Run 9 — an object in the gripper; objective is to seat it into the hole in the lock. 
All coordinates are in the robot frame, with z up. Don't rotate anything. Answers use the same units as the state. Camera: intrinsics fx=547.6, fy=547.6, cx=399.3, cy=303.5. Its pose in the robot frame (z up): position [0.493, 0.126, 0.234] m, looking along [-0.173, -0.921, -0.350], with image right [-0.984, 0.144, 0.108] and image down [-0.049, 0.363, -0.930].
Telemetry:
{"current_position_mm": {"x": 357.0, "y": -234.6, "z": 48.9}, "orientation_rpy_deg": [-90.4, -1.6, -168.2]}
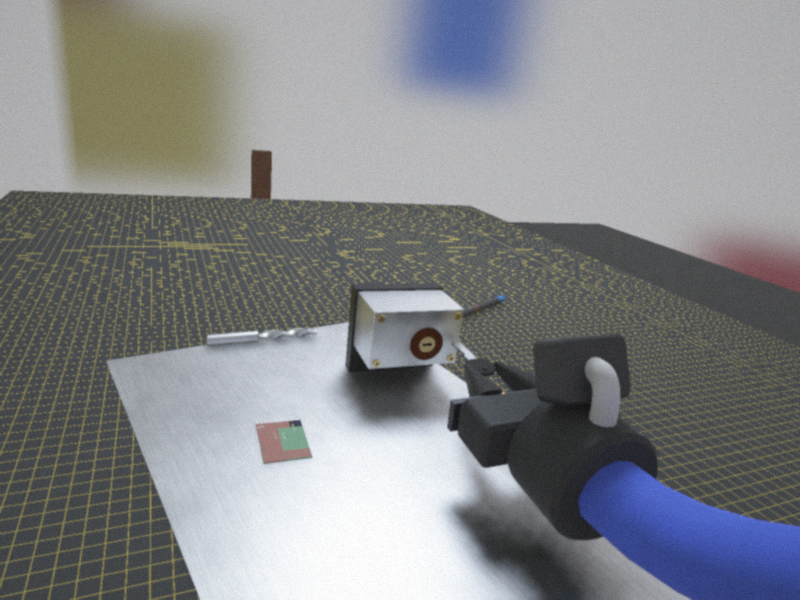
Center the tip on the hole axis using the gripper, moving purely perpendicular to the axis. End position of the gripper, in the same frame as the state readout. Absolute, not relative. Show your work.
Now at {"x": 357.0, "y": -234.6, "z": 48.9}
Move by {"x": 23.1, "y": 4.8, "z": -1.6}
x: 357.0 + 23.1 = 380.1
y: -234.6 + 4.8 = -229.8
z: 48.9 - 1.6 = 47.3
Answer: {"x": 380.1, "y": -229.8, "z": 47.3}
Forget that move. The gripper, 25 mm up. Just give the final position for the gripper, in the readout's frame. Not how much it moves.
{"x": 357.0, "y": -234.6, "z": 73.9}
